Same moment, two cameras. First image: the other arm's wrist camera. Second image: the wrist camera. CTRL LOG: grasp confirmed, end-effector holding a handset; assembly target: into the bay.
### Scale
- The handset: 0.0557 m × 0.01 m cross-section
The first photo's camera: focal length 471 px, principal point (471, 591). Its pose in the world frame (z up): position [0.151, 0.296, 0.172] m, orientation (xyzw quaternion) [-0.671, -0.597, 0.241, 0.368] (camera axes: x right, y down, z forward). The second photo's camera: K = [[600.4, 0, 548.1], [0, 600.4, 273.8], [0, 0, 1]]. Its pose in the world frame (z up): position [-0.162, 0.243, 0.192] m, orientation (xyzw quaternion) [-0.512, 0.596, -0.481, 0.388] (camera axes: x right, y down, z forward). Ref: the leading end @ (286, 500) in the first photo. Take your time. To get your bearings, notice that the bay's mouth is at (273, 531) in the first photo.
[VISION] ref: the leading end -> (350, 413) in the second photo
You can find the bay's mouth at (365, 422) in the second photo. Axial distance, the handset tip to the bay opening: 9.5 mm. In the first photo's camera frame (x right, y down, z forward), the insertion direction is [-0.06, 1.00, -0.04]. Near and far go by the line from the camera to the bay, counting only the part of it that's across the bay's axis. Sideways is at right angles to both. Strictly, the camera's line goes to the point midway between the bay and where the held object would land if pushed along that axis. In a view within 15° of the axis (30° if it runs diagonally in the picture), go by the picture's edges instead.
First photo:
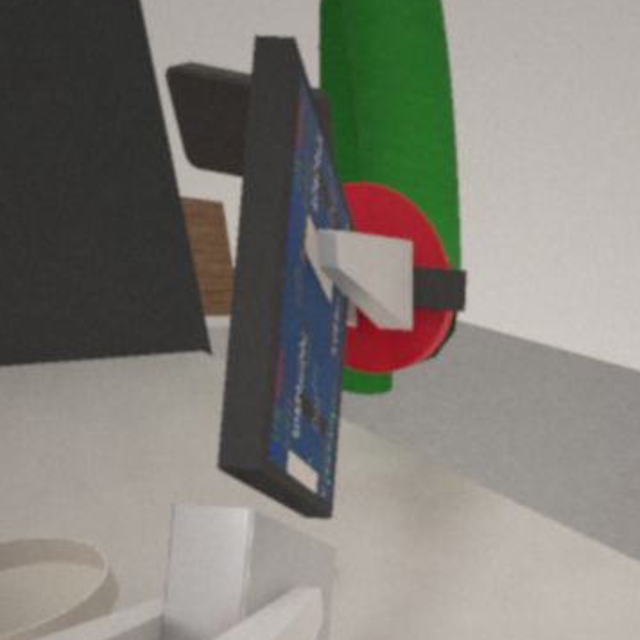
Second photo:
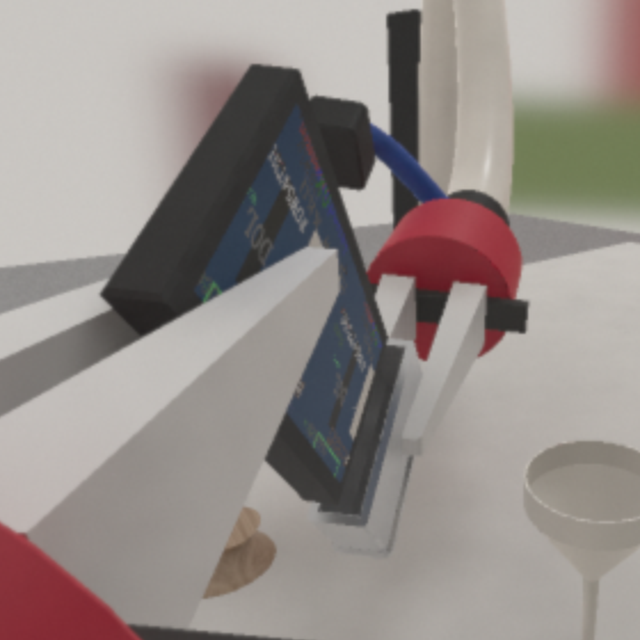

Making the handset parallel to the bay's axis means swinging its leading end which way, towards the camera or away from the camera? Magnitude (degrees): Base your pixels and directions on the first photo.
0°
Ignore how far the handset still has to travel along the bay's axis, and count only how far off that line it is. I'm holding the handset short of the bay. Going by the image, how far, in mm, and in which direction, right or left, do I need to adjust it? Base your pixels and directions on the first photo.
2.8 mm, left
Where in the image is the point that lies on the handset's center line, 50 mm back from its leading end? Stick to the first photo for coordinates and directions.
(299, 334)
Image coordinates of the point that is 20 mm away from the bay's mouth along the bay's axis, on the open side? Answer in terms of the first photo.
(278, 463)
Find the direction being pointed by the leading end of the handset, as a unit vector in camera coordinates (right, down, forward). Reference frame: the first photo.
[-0.06, 1.00, -0.04]
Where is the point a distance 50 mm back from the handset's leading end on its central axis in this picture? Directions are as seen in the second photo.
(307, 334)
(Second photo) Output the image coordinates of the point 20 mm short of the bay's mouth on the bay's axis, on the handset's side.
(352, 397)
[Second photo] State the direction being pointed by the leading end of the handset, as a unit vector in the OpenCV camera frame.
[-0.05, 0.58, 0.81]
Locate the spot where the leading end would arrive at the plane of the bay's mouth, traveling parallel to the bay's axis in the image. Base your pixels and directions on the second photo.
(356, 424)
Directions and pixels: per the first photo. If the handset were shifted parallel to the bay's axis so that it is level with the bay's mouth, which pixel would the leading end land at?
(283, 532)
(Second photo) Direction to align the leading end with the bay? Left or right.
Right
